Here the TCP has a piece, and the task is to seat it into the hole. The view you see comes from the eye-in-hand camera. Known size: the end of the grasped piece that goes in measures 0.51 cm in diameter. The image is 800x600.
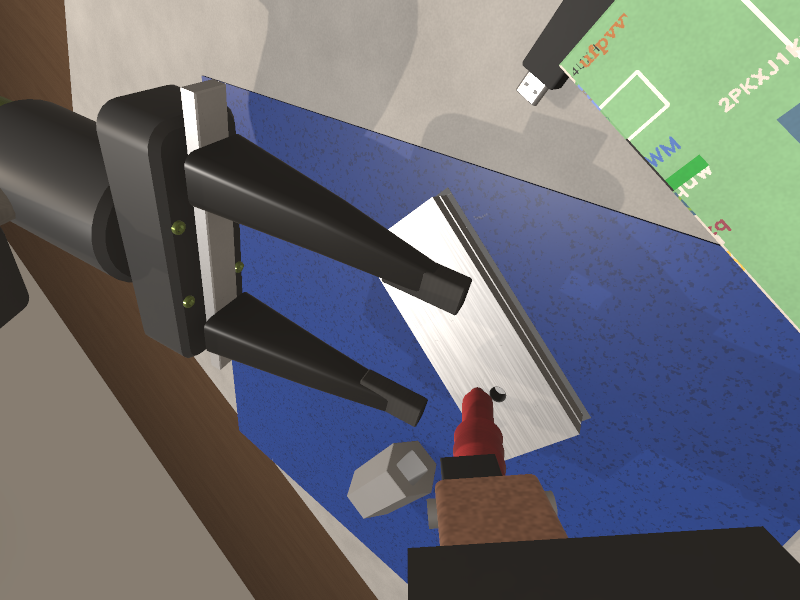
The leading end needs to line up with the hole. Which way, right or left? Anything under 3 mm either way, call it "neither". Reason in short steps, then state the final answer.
Leading end at (477, 393), hole at (497, 394)
Gap along the axis ≈ 0.8 mm
Pushed straight in, it lands at (477, 392)
Its miss has a component of 20.1 px left
Scale that way ≈ 2.73 px/mm
Offset = 20.1 / 2.73 = 7.4 mm
Final answer: right

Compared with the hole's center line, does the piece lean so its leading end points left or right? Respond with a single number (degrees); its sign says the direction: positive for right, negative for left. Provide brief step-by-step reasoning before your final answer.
Leading end at (477, 393)
30 mm back along its center line: (478, 439)
If it were straight, that would be at (450, 432)
The difference has a component of 27.1 px right
At about 3.19 px/mm, that's 27.1 / 3.19 = 8.5 mm
Its tail end leans asin(8.5 / 30) = 16° that way, so its leading end points left
Final answer: -16

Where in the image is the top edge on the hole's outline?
(498, 387)

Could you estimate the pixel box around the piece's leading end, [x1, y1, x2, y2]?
[470, 386, 484, 399]

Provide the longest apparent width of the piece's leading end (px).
14 px

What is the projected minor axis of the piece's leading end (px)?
12 px

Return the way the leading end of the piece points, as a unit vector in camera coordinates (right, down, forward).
[0.16, -0.29, 0.95]

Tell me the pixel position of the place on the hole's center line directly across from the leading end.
(497, 395)

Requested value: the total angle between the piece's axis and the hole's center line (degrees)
17°
